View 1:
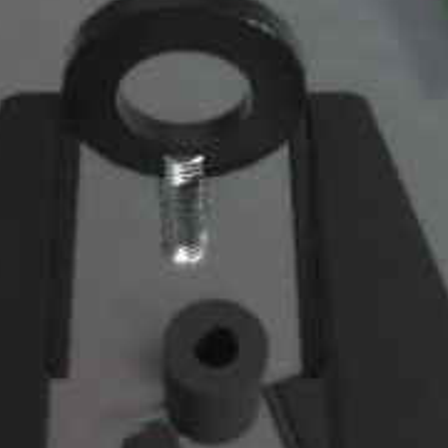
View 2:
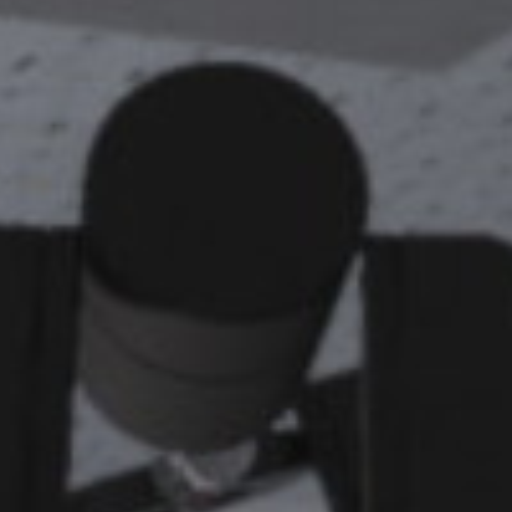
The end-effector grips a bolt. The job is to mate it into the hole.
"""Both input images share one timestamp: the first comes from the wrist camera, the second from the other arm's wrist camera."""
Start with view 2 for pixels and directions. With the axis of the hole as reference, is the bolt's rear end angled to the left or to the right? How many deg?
Left, 5°

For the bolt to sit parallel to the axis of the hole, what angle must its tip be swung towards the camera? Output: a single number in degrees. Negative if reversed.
-7

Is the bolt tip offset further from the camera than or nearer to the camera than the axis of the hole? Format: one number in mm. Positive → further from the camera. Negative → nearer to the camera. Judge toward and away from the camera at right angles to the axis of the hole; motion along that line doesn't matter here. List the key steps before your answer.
View 2: tip at x=216, y=447, hole at x=191, y=336
View 1: tip at x=182, y=245, hole at x=215, y=346
Let g be the gap along the axis, d the offset away from view 2's camera, and s the offset to the right in view 2
s ≈ 3.7 mm
In view 2 it looks 7.7 mm out along the axis: 0.35 g - 0.94 d + 0.03 s = 7.7
In view 1 it looks 12.2 mm out along the axis: 0.39 g + 0.73 d - 0.56 s = 12.2
Solving: g = 30.5 mm, d = 3.3 mm
=> 3.3

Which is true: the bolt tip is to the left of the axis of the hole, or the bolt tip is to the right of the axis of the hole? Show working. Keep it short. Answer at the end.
Tip at x=216, y=447, hole at x=191, y=336
Gap along the axis ≈ 30.4 mm
Pushed straight in, it lands at x=260, y=307
Its miss has a component of 58.3 px to the right
Scale that way ≈ 15.8 px/mm
Offset = 58.3 / 15.8 = 3.7 mm
=> Right
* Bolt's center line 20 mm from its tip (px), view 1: x=183, y=136
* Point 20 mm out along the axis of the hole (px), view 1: x=219, y=286
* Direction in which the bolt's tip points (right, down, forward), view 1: [-0.01, 0.75, 0.67]
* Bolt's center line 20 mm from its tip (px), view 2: x=180, y=482
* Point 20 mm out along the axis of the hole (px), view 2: x=168, y=431
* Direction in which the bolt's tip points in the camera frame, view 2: [0.15, -0.31, -0.94]
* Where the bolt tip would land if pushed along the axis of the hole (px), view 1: x=182, y=342
